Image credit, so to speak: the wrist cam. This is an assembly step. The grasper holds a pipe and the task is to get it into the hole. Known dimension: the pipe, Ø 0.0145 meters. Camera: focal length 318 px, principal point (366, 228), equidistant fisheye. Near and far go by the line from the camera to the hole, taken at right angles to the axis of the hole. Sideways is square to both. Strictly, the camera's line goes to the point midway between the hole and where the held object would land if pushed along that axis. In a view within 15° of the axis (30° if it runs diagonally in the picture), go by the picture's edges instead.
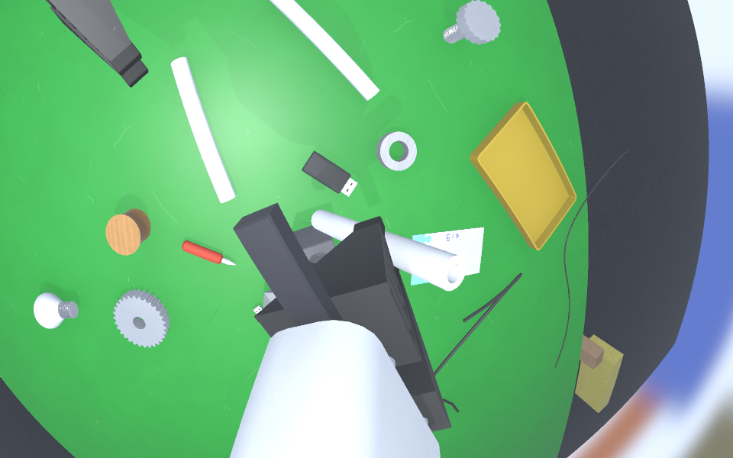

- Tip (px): (320, 219)
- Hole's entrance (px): (320, 263)
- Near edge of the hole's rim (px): (315, 254)
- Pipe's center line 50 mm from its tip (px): (356, 234)
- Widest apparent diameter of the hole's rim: 21 px
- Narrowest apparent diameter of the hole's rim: 20 px
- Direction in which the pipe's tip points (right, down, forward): [-0.53, -0.19, 0.83]
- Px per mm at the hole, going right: 1.3
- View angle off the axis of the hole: 23°
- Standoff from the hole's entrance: 2.2 mm
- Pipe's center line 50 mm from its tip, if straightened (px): (333, 241)
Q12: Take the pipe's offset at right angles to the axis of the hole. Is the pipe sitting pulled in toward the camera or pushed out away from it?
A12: Pulled in toward the camera, 31.2 mm.
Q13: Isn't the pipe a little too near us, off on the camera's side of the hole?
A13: Yes
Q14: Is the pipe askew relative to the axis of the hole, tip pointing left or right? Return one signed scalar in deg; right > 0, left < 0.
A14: -16
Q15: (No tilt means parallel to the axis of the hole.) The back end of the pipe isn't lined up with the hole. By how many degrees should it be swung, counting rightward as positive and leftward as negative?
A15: -16°
